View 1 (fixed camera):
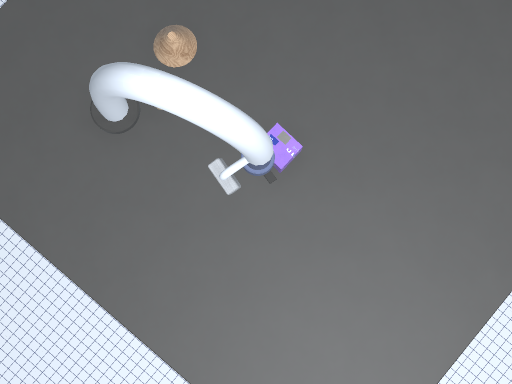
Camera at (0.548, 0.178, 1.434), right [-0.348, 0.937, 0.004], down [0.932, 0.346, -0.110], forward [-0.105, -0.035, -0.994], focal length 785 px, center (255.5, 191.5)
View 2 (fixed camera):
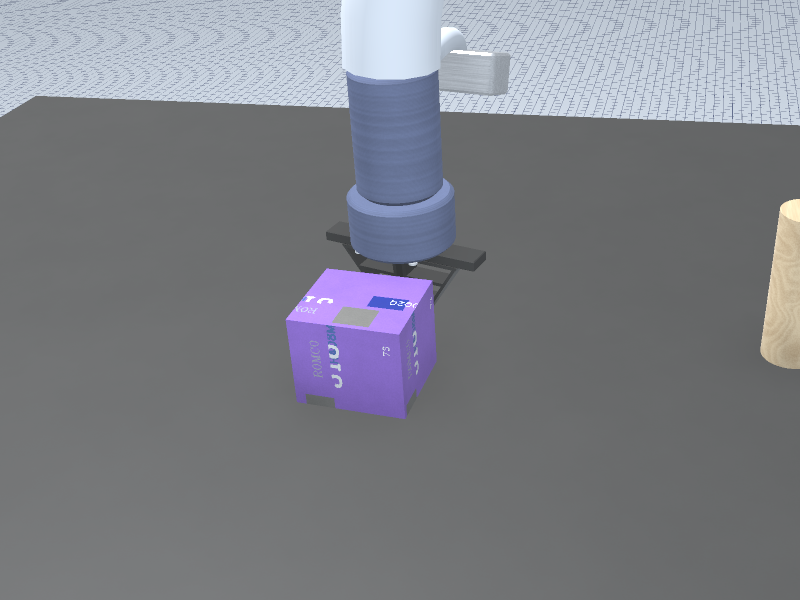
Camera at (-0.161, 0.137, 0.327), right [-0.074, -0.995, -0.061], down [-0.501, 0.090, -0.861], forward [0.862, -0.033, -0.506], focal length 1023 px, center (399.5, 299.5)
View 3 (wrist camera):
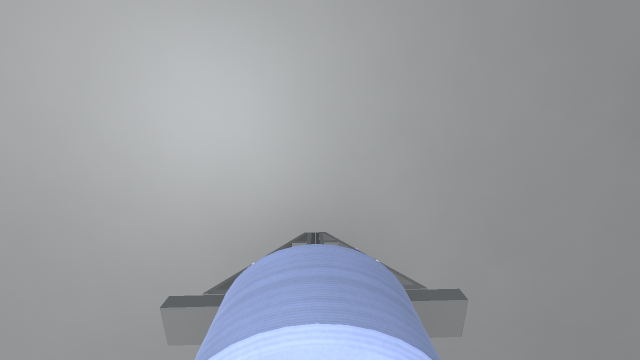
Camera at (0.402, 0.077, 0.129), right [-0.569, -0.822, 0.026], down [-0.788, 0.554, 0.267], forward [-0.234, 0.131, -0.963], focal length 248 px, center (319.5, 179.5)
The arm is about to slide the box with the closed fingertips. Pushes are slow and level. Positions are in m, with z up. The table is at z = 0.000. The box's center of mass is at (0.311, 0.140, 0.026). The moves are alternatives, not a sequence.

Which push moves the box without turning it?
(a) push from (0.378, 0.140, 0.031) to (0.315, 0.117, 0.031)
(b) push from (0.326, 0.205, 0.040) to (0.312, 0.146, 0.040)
(b)
